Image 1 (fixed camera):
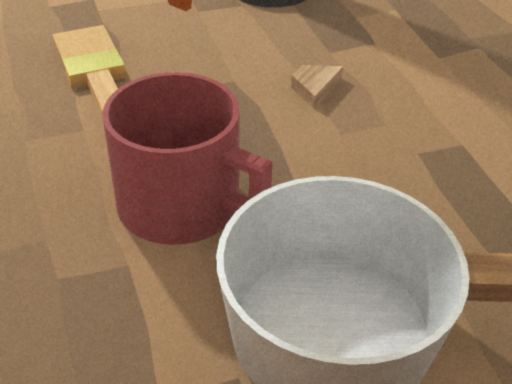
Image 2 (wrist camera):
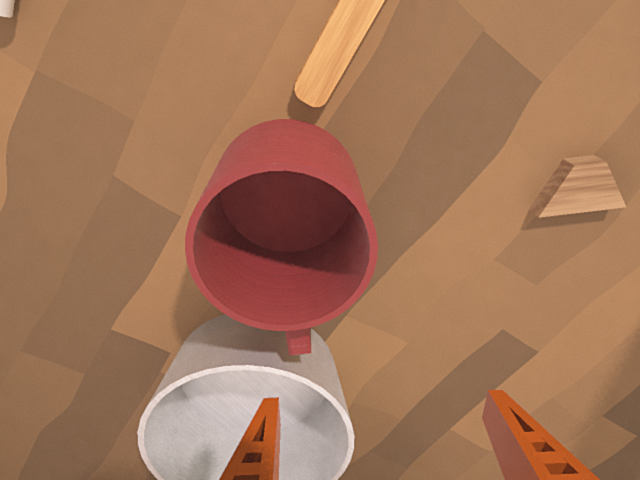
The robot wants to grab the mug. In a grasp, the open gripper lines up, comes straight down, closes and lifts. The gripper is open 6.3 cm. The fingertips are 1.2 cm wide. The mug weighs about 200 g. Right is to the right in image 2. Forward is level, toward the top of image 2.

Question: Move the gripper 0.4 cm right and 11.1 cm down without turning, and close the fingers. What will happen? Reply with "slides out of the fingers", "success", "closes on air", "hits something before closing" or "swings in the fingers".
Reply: success

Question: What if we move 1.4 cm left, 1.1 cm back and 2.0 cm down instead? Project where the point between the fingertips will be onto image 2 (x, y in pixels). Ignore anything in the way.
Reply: (331, 385)

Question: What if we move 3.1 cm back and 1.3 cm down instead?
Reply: (371, 441)

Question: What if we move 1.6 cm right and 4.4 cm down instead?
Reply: (404, 318)

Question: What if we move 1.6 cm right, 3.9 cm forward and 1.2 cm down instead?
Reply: (440, 277)
